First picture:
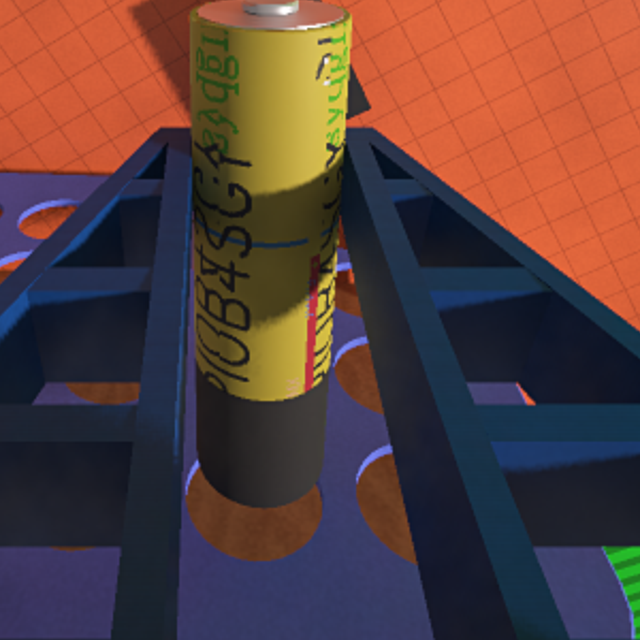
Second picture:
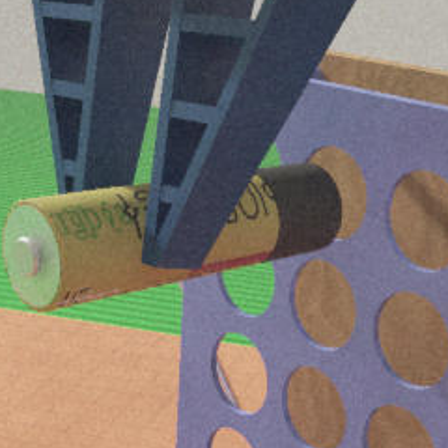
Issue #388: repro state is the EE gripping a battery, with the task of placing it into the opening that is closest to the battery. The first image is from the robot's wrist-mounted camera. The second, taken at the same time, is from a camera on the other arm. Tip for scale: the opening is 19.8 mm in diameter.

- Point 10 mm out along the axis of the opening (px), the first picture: [256, 438]
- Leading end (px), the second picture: [310, 206]
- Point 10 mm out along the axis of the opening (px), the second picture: [297, 199]
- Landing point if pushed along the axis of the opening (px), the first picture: [258, 478]

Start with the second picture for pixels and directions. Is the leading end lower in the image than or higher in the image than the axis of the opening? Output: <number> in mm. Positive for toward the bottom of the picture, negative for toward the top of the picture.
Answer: 1.9

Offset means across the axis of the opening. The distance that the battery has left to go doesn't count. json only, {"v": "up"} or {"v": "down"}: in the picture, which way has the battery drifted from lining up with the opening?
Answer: {"v": "down"}
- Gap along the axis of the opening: 5.2 mm
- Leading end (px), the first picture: [259, 451]
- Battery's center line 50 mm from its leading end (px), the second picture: [108, 242]

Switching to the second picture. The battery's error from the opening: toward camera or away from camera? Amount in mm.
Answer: Away from camera, 1.4 mm.

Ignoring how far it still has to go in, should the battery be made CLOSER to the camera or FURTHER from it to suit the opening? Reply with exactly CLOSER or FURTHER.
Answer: CLOSER
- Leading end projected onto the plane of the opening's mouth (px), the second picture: [327, 203]
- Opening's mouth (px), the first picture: [254, 492]
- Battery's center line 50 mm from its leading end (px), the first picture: [267, 133]

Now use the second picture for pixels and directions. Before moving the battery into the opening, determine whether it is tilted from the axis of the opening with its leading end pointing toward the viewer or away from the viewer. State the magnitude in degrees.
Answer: Away, 1°
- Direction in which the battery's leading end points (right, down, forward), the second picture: [0.67, -0.15, 0.73]
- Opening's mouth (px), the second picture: [331, 193]
